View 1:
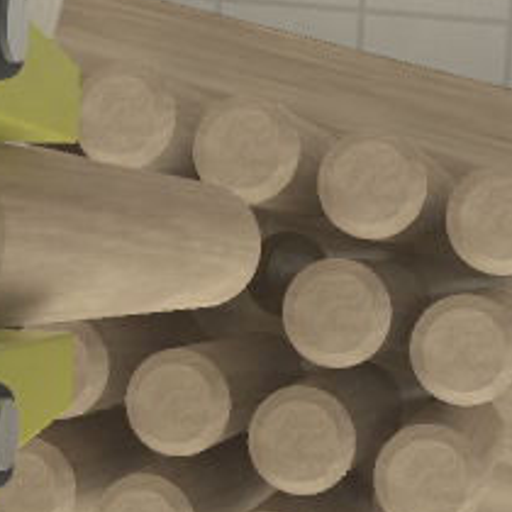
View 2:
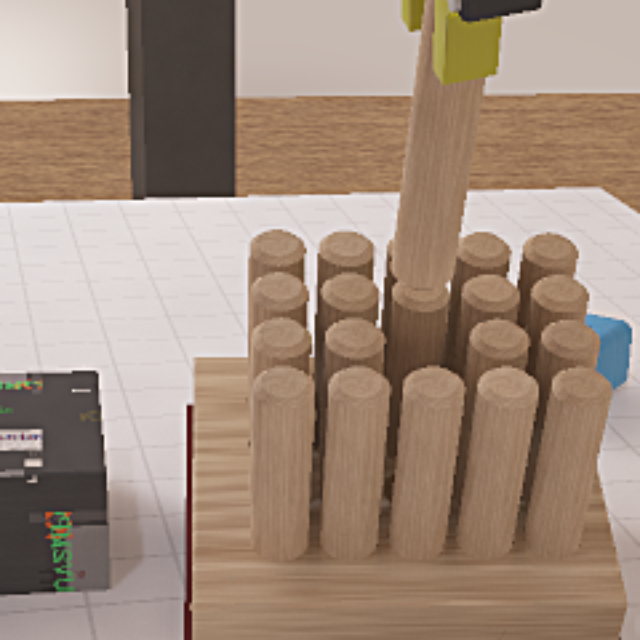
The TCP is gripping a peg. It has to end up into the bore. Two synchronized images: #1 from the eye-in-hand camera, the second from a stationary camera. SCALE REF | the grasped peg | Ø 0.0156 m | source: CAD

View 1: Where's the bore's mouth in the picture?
[287, 275]
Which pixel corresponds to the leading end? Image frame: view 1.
[205, 244]
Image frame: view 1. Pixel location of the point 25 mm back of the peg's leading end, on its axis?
[138, 241]
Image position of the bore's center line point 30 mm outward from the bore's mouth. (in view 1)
[251, 275]
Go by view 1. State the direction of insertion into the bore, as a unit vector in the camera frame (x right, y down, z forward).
[0.18, -0.02, 0.98]
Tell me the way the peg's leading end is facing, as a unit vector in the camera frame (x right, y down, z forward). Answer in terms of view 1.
[0.22, -0.02, 0.98]
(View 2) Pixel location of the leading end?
[421, 276]
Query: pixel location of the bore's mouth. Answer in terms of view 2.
[411, 490]
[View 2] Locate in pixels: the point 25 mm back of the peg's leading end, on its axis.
[433, 190]
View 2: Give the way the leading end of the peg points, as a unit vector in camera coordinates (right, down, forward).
[-0.11, 0.69, 0.71]
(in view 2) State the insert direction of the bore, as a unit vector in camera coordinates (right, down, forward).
[-0.07, 0.68, 0.73]
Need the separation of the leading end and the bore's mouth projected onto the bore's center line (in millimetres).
80.4
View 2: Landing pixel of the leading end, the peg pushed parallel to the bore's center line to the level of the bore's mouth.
[398, 504]
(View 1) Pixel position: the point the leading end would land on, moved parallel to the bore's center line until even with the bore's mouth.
[317, 252]
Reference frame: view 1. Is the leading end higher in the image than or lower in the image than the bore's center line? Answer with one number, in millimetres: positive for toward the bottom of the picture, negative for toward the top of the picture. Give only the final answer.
-4.2
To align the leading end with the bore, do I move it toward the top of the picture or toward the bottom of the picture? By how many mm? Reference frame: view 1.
4.2 mm down
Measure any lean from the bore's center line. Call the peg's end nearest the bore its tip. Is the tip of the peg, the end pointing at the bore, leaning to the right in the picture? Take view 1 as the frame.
Yes
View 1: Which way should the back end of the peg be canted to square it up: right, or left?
It should be canted right.
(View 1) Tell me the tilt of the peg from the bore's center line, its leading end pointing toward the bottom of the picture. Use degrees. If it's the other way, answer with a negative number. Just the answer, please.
0
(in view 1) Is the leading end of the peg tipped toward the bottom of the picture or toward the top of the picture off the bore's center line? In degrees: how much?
0°
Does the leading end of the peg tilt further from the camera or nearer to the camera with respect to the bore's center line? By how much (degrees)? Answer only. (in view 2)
1° nearer
